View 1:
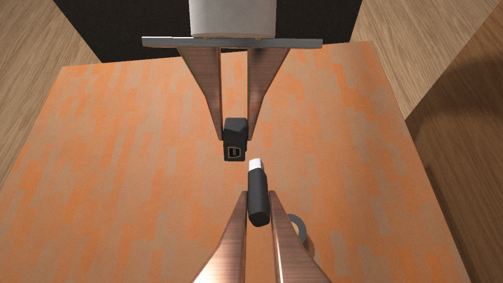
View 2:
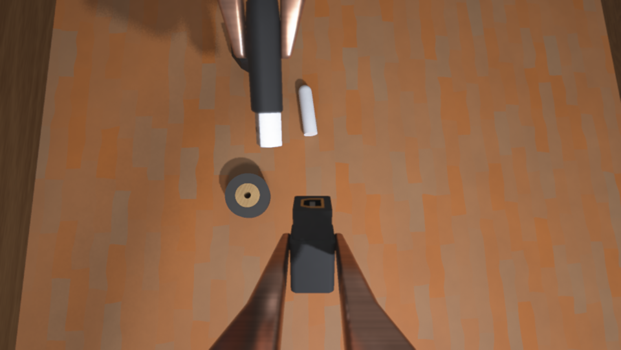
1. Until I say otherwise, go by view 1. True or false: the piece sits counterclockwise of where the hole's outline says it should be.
True.
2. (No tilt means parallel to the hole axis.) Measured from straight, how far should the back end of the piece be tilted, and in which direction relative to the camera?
2°, away from the camera
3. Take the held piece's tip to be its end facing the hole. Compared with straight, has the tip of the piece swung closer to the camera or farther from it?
farther
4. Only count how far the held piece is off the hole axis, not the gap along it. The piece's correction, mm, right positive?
-15.8 mm
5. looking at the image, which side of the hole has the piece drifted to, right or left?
right
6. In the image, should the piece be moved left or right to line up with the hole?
Left
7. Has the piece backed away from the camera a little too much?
No
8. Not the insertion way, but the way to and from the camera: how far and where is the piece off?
11.3 mm too close to the camera
